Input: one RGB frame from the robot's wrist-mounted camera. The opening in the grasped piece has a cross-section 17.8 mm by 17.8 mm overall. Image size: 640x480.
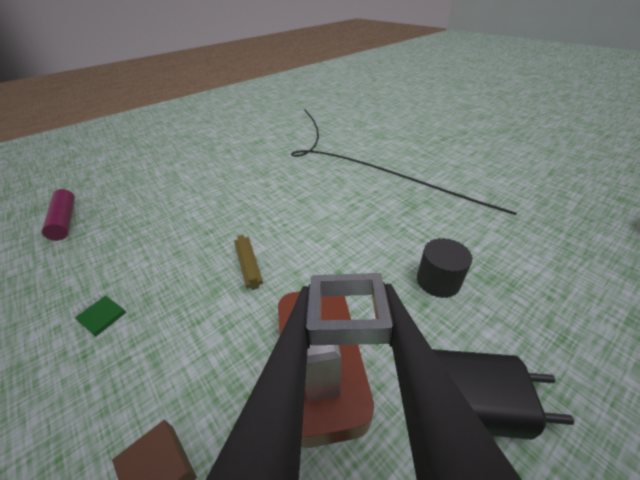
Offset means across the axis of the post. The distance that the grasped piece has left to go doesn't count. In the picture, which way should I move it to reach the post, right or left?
left
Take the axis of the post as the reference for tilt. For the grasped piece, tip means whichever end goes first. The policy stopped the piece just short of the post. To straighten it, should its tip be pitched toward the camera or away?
Its tip should be pitched away from the camera.
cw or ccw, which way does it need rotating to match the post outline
ccw
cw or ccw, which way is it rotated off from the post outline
cw
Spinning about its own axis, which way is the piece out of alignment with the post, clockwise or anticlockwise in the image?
It's out clockwise.
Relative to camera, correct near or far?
Far
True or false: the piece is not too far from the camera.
True
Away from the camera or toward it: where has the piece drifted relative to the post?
Toward it
